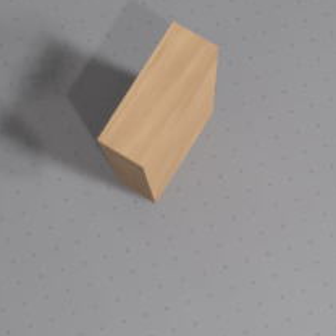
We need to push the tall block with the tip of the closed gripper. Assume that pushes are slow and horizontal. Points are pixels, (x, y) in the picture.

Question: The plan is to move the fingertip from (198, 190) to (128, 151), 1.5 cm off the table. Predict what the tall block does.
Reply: It slides, and turns clockwise by about 50° (seen from above).
